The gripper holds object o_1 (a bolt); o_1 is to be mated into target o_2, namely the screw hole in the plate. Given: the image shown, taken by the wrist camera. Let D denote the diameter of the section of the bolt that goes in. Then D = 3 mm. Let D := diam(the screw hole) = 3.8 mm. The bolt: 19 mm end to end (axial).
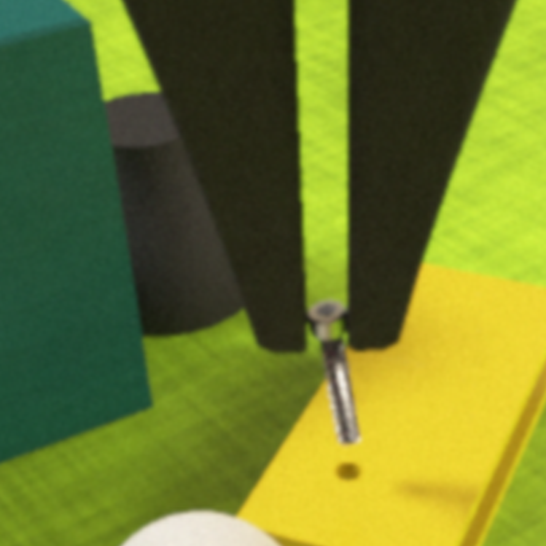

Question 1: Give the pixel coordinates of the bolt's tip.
(349, 438)
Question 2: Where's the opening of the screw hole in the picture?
(348, 471)
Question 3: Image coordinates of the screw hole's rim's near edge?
(348, 480)
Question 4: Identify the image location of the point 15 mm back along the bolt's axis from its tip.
(331, 339)
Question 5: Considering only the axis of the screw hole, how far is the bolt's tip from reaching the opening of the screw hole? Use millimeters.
8 mm
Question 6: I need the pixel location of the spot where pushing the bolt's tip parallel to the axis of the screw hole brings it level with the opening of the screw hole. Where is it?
(349, 483)
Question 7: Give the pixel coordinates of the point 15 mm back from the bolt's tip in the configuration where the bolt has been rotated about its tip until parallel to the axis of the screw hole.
(348, 338)
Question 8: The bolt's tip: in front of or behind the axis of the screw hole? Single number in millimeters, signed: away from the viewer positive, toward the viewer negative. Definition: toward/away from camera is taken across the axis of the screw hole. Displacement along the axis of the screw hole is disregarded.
-2
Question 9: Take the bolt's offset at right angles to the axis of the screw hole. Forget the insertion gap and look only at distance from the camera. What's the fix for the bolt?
Move it away from the camera.
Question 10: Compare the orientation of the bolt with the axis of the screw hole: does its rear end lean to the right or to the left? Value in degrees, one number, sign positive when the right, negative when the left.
-8
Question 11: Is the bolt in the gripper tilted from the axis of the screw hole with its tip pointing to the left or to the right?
right
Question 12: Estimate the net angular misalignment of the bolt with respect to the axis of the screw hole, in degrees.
8°
